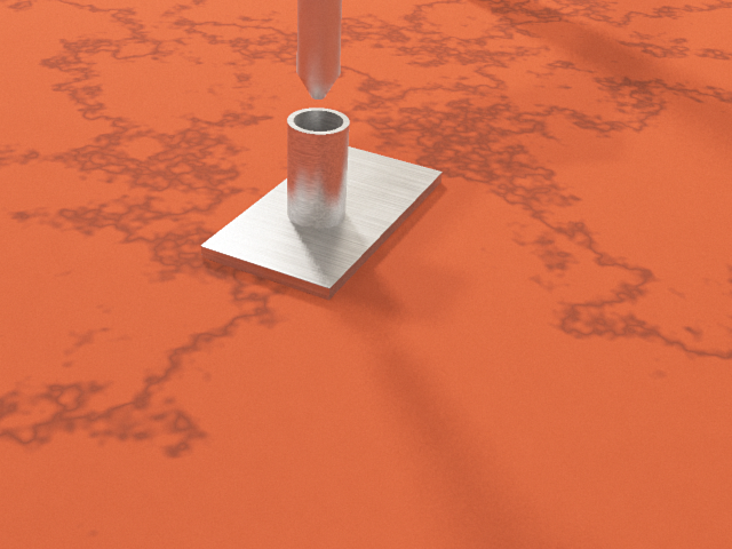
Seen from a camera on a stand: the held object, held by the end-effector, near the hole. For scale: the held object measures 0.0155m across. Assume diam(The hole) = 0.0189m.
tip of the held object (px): (318, 97)
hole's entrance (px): (318, 120)
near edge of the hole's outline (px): (318, 131)
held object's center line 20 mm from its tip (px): (319, 44)
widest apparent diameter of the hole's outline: 50 px
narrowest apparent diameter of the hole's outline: 21 px
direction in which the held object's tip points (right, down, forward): [-0.05, 0.83, 0.56]
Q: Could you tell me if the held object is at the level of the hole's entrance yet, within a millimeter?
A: no
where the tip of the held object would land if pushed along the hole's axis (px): (317, 122)
